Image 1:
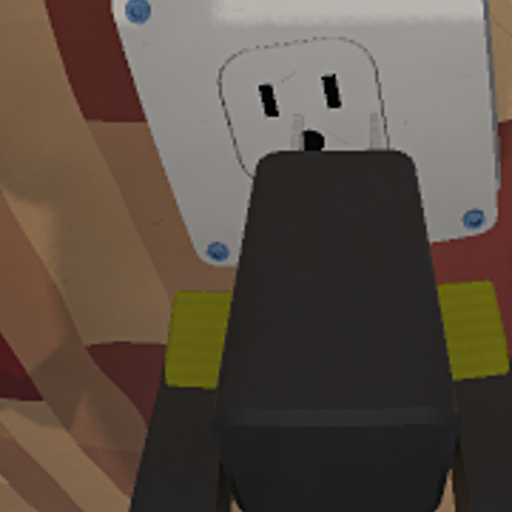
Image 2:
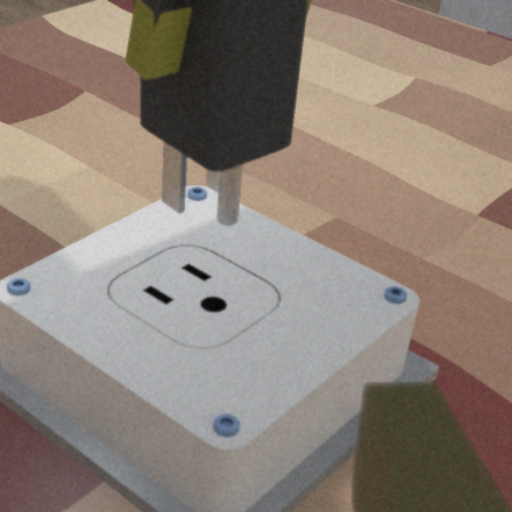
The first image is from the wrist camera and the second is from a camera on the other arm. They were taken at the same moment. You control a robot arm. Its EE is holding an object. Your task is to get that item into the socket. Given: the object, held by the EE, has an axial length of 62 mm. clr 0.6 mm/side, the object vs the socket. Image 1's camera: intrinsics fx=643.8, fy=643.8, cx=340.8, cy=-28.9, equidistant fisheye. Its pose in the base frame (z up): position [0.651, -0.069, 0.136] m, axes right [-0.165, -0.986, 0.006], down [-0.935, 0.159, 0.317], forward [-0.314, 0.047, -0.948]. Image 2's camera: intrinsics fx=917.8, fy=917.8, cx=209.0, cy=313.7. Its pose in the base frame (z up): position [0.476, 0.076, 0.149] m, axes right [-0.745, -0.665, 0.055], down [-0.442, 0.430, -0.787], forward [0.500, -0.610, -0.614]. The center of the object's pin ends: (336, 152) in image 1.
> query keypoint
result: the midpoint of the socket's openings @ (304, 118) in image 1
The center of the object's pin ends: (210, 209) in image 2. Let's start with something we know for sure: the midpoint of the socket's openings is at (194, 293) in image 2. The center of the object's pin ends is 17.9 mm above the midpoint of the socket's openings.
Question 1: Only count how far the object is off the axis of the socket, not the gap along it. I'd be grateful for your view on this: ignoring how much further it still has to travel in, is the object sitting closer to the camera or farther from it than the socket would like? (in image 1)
closer
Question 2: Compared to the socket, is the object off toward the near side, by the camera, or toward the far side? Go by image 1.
Toward the near side, 4.2 mm.
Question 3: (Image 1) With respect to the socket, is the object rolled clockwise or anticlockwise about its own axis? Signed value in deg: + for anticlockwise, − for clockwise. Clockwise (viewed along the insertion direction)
-9
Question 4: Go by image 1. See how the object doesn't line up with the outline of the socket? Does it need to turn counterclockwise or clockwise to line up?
counterclockwise
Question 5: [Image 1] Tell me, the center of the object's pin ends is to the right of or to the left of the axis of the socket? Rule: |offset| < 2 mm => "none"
Right
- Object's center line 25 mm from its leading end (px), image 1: (336, 251)
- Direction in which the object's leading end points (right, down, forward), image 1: [-0.01, -0.32, 0.95]
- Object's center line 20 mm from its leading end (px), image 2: (215, 126)
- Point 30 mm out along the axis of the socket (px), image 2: (200, 176)
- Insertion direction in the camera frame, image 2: [-0.05, 0.79, 0.61]
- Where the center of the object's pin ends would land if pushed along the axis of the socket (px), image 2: (205, 275)
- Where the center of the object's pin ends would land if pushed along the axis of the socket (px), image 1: (336, 101)
